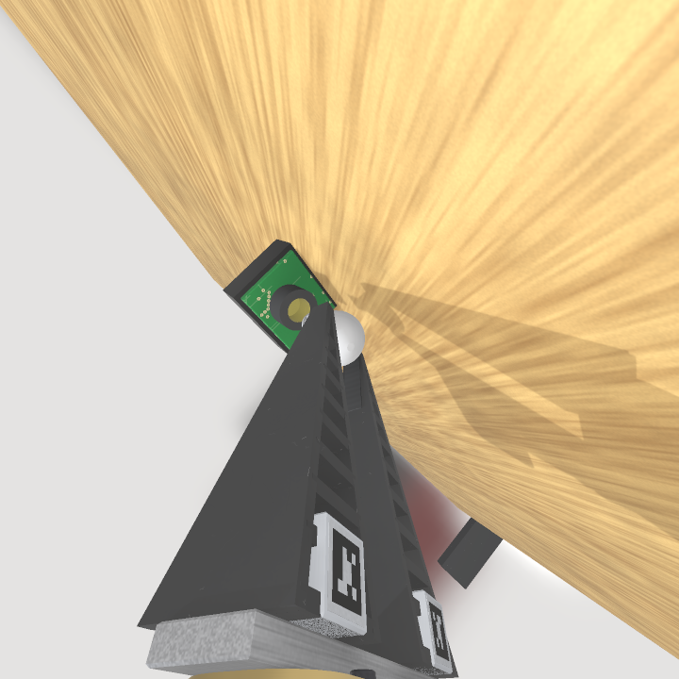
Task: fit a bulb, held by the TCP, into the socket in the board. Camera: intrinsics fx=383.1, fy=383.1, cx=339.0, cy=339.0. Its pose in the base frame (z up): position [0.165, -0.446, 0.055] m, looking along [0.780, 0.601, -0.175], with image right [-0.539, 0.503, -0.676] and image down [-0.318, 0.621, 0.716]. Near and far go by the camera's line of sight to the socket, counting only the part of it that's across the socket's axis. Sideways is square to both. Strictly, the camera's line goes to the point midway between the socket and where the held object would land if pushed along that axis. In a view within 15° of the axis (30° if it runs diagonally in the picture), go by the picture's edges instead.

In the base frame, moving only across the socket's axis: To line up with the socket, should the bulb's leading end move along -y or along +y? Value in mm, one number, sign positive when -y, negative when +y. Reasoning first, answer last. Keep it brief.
Move down in the image ≈ -2.5 mm, along [0.00, 0.29, 0.96]
Move farther from the camera ≈ -3.5 mm, along [0.00, 0.96, -0.29]
y: -2.5 × 0.29 + -3.5 × 0.96 = -4.1 mm
Answer: 4.1
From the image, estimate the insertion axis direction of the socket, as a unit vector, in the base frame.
[1.00, 0.00, 0.00]
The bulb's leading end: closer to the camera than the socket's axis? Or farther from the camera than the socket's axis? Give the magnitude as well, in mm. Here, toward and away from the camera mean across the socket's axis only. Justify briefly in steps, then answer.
Leading end at [311, 323], socket at [299, 310]
Gap along the axis ≈ 11.1 mm
Pushed straight in, it lands at [301, 317]
Its miss has a component of 5.6 px farther from the camera
Scale that way ≈ 1.62 px/mm
Offset = 5.6 / 1.62 = 3.5 mm
Answer: Farther, 3.5 mm
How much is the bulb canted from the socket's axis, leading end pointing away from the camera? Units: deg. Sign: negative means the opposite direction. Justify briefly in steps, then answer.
If it were straight, the bulb would be seen about 34° from end-on
It's seen about 29° from end-on
Its back end leans 34 - 29 = 5° closer to the camera, so its leading end points farther from the camera
Answer: 5
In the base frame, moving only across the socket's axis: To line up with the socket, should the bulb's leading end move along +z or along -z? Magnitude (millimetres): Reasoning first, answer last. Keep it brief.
Move down in the image ≈ -2.5 mm, along [0.00, 0.29, 0.96]
Move farther from the camera ≈ -3.5 mm, along [0.00, 0.96, -0.29]
z: -2.5 × 0.96 + -3.5 × -0.29 = -1.4 mm
Answer: -z, 1.4 mm
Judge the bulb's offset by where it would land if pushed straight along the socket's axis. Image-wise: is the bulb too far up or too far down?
Too far down
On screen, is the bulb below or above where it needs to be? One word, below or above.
below
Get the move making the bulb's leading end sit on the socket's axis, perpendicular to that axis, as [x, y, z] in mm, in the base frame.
[0.0, -4.0, -1.4]
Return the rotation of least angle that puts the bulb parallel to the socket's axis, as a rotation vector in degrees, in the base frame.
[0, -2, -4]
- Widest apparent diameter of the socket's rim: 25 px
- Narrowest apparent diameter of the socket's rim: 21 px
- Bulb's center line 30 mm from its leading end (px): [340, 340]
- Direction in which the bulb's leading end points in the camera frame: [-0.48, -0.29, 0.83]
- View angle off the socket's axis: 31°
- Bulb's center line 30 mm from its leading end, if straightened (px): [344, 342]
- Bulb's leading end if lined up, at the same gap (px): [309, 316]
